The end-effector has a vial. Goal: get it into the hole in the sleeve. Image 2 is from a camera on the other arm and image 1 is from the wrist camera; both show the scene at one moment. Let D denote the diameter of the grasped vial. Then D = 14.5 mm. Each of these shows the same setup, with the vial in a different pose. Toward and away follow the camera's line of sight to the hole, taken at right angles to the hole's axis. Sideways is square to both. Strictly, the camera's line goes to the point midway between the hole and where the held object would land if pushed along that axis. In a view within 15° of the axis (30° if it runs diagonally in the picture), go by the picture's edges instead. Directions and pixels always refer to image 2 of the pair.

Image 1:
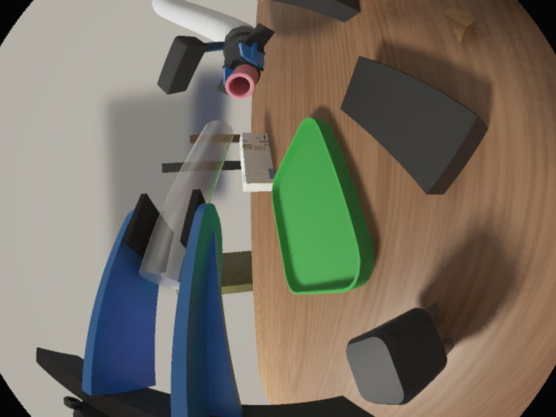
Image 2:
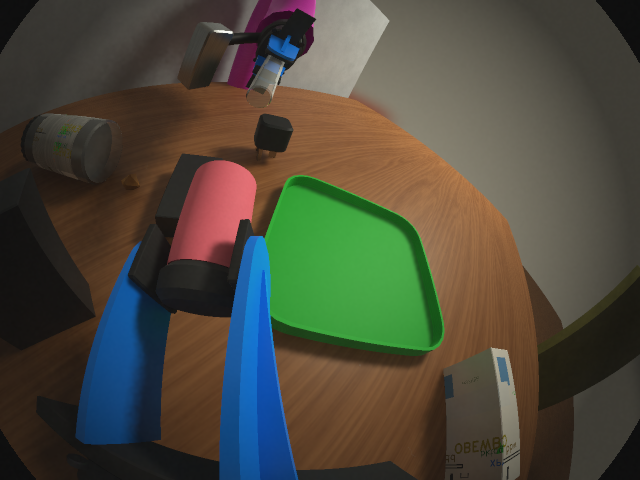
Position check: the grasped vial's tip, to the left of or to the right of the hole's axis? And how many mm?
Right, 2.2 mm
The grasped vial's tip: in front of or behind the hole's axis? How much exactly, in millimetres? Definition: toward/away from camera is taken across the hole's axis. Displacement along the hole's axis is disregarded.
Behind, 0.2 mm
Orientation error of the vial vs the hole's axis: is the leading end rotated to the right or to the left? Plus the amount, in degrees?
Left, 1°
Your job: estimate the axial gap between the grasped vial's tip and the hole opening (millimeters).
65.8 mm

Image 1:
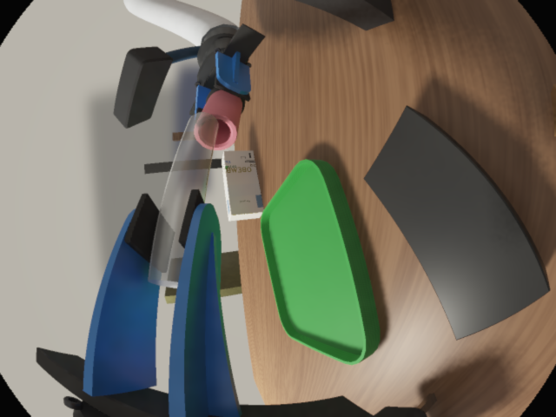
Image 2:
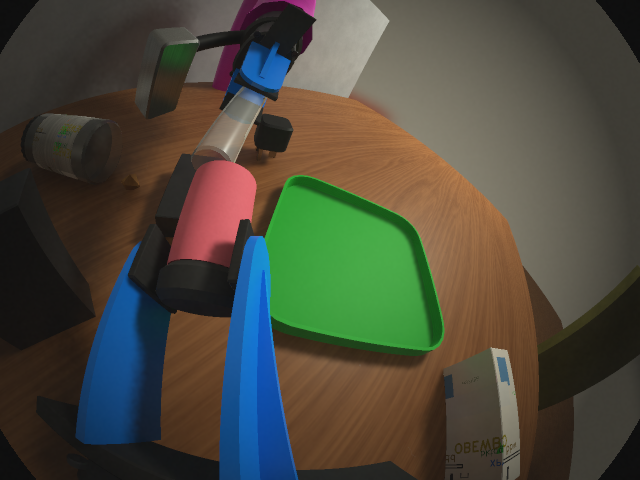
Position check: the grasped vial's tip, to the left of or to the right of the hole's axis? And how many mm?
Left, 6.8 mm
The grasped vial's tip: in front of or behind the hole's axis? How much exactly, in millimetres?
In front, 4.8 mm
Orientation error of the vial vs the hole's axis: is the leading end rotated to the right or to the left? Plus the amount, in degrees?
Left, 5°
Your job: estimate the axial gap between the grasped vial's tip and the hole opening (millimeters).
1.5 mm

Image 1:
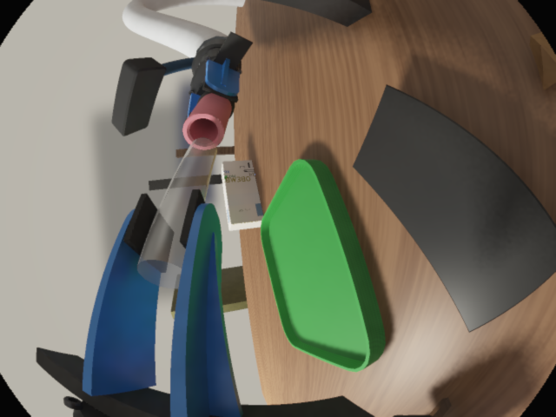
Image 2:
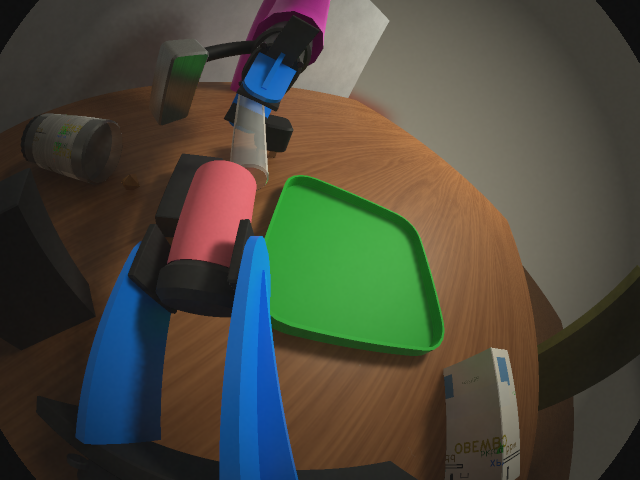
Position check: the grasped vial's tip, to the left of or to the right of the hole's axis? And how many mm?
Right, 7.9 mm
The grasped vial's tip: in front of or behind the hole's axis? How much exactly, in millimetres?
Behind, 0.8 mm
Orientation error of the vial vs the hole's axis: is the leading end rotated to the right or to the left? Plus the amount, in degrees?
Right, 9°
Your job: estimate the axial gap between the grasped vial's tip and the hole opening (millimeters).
4.4 mm

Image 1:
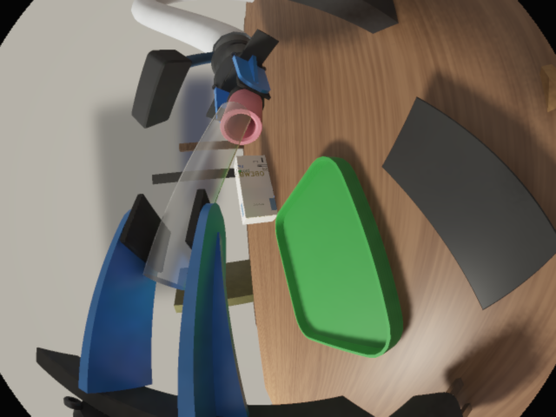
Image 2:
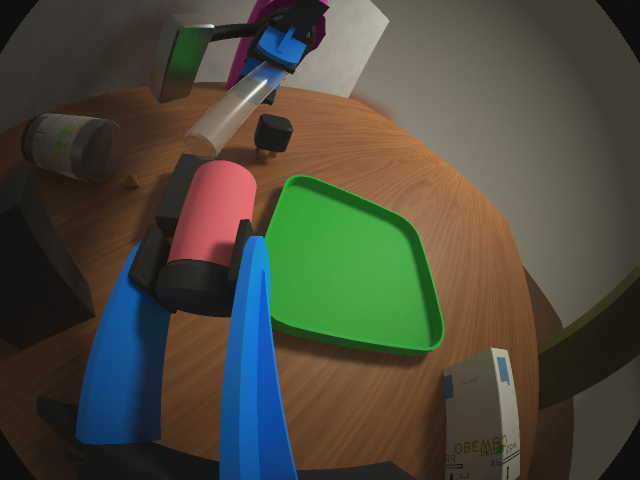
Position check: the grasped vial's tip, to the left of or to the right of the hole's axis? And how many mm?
Left, 13.5 mm
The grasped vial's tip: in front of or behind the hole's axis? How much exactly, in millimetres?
In front, 0.2 mm
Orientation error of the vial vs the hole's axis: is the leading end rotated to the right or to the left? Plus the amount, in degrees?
Left, 14°
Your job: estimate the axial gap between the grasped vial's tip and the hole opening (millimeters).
11.7 mm
